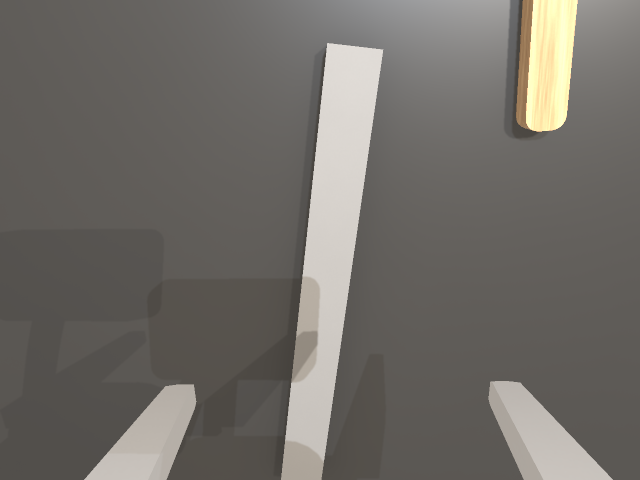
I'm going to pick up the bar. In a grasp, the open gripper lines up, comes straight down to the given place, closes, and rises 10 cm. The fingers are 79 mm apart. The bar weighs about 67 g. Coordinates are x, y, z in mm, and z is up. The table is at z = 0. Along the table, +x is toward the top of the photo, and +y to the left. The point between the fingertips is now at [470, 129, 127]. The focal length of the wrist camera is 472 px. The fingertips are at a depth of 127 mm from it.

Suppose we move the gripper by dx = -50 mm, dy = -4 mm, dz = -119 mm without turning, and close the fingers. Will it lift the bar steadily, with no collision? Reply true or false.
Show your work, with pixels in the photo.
Open fingertips: [270, 328] and [416, 326]
Their height above the table: 8 mm
Way in: clear.
The fingers overlap it by 4 mm from their tips.
Width at the pads: 24 mm
Once gripped, the pads press on it head-on.
Weight: about 67 g
Center of mass: [323, 298], 17 mm horizontally from the middle of where it's gripped
The pads can hold that.
Answer: true
